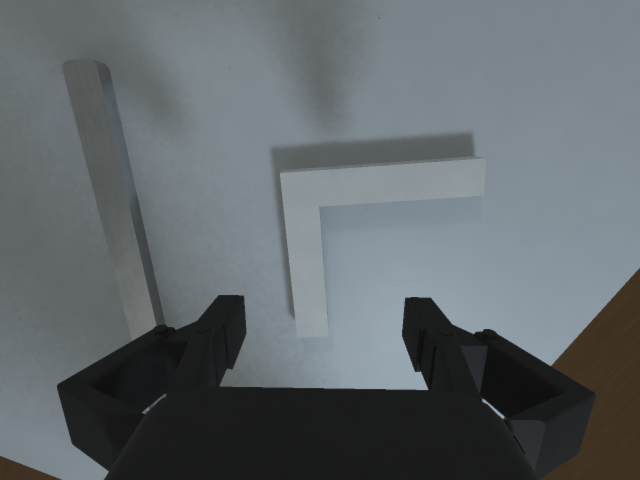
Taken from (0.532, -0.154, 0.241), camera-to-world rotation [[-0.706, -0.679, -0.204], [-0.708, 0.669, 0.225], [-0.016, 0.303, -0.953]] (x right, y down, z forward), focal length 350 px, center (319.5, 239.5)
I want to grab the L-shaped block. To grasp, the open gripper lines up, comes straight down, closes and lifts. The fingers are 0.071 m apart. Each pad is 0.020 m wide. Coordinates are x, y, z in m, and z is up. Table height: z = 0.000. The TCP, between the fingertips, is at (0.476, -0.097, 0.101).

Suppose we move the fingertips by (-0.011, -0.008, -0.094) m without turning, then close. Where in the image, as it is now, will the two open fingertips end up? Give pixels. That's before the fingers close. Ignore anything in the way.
(293, 249) and (393, 251)

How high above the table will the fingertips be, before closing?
0.007 m

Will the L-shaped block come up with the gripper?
No

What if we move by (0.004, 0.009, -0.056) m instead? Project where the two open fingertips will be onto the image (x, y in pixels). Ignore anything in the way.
(251, 273) and (368, 274)

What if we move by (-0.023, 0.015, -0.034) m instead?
(271, 325) and (397, 327)

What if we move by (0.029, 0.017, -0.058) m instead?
(212, 252) and (329, 253)

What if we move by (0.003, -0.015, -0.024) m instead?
(271, 269) and (411, 271)

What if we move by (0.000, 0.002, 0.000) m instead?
(242, 317) and (398, 320)

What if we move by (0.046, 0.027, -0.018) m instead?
(147, 272) and (291, 273)

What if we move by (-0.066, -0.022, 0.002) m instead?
(379, 377) and (531, 379)
